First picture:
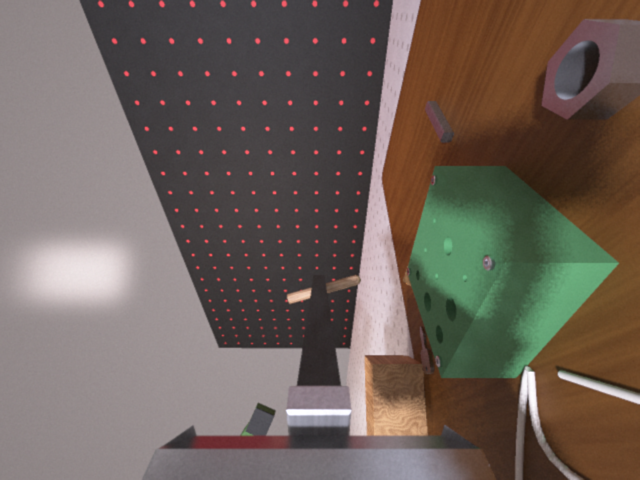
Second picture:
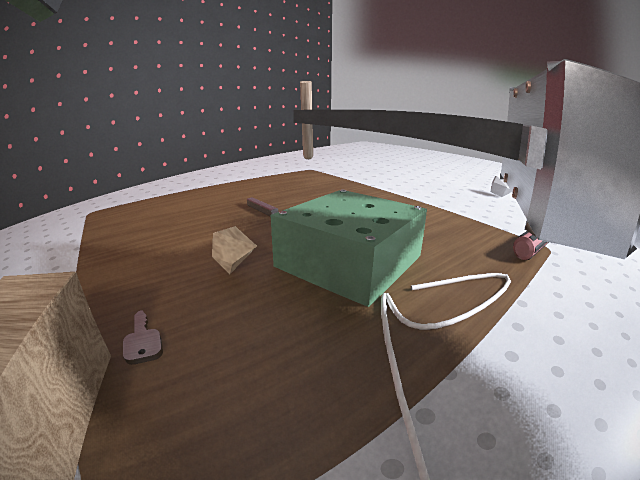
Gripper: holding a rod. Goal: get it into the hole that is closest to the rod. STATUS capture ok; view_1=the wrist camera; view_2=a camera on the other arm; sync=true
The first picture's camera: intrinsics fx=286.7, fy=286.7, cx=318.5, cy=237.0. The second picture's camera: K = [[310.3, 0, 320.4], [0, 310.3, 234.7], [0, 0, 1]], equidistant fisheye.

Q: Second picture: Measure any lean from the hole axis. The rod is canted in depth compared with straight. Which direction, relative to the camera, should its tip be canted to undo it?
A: Toward the camera

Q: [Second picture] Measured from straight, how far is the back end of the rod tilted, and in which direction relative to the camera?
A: 16.1°, toward the camera

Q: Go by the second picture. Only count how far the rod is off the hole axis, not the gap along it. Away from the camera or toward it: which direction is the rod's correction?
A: Away from the camera.

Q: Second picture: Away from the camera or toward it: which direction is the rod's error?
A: Toward the camera.

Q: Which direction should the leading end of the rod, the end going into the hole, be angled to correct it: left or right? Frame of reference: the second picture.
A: left

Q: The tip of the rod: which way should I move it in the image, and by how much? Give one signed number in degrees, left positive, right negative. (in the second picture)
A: 2.0°
